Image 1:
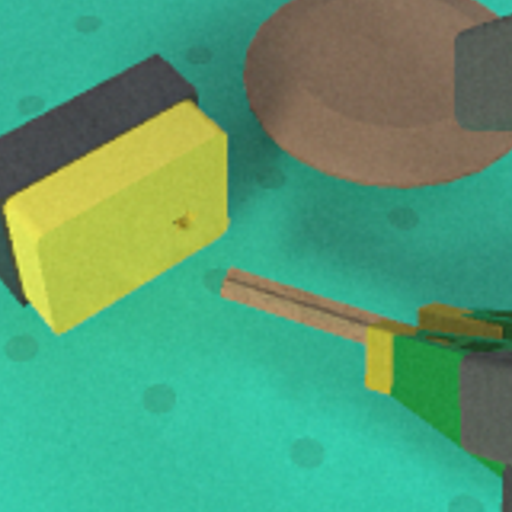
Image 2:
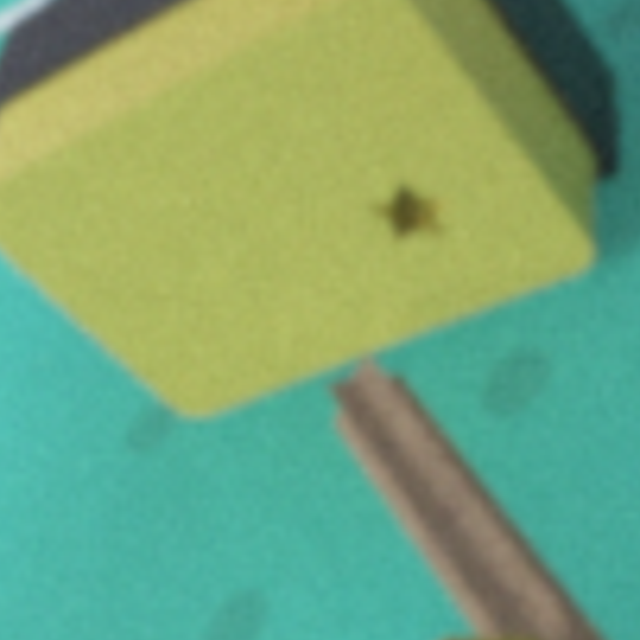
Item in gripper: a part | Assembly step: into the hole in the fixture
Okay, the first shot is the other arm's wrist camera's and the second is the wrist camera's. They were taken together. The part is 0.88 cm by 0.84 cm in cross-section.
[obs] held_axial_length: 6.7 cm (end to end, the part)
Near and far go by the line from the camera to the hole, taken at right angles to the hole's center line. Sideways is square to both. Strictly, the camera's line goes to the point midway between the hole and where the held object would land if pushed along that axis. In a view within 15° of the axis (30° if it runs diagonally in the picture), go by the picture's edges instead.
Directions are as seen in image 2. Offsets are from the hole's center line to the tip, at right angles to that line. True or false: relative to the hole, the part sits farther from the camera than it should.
True
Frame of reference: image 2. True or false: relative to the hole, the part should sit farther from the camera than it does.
False
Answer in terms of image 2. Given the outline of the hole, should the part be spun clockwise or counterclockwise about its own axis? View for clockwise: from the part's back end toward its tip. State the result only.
counterclockwise
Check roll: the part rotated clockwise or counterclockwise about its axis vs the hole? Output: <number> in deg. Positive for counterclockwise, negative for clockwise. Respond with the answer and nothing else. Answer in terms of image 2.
-26.1
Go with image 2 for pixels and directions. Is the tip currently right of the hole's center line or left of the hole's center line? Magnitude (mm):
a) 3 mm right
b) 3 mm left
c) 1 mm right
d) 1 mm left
b
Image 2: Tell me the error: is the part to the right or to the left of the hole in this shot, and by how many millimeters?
To the left, 3 millimeters
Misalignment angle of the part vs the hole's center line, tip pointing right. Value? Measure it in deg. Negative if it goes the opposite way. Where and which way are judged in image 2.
-25.8
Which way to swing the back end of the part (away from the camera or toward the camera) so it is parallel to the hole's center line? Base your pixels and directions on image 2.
away
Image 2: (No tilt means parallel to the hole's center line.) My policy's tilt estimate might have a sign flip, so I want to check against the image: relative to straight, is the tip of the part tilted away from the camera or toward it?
The tip is tilted away from the camera.
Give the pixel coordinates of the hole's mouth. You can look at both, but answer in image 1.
[185, 221]
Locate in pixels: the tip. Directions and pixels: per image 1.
[224, 281]
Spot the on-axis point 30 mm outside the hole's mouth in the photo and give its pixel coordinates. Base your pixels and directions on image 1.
[249, 287]
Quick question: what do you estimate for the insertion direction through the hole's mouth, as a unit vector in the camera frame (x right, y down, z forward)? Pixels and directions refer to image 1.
[-0.59, -0.62, 0.51]
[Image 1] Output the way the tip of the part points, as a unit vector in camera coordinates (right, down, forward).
[-0.93, -0.30, 0.23]
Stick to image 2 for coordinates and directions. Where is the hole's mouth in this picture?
[411, 214]
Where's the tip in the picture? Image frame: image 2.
[361, 390]
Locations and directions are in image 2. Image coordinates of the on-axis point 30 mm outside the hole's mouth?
[391, 421]
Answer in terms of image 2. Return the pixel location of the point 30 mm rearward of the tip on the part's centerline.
[485, 561]
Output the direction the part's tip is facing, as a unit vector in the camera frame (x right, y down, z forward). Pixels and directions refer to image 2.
[-0.50, -0.56, 0.67]
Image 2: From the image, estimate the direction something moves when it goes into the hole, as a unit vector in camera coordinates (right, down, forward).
[-0.02, -0.81, 0.59]
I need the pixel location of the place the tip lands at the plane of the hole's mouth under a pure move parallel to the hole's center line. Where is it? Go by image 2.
[380, 226]
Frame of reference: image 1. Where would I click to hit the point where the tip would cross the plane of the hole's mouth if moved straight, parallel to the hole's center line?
[173, 228]
